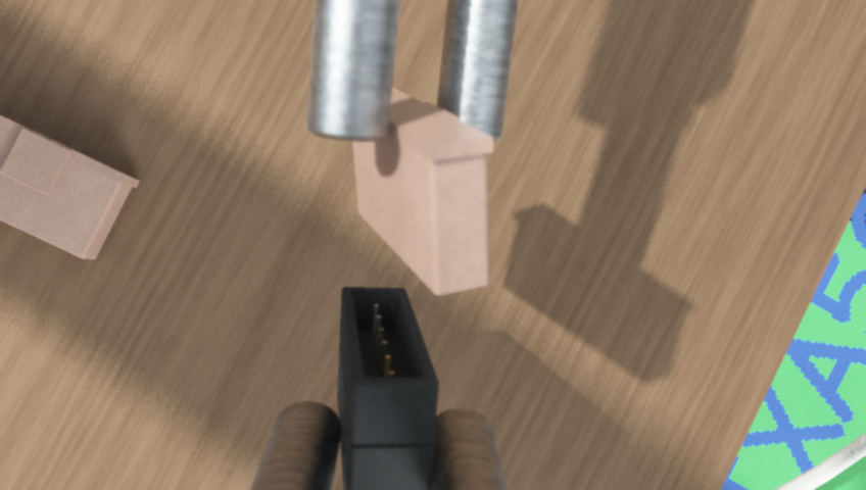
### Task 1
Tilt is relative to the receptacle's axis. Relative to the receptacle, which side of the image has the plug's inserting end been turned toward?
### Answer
Right
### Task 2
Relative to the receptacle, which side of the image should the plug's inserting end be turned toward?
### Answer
Left
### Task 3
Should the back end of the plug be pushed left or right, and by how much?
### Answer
Right, 6.7°
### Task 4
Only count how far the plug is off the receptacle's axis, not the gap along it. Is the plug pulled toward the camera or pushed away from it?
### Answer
pulled
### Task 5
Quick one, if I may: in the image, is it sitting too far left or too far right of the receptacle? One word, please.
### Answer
right
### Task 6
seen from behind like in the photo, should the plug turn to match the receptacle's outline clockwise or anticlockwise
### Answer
clockwise
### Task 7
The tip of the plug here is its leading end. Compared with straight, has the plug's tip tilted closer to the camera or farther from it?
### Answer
Farther from the camera.
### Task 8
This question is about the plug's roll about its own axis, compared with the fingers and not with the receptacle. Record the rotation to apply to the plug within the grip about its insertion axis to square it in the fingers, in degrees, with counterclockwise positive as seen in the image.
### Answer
+24.3°
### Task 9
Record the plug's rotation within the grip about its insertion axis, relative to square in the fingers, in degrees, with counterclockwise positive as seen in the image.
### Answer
-24.3°
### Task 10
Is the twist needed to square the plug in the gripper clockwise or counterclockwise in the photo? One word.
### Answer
counterclockwise
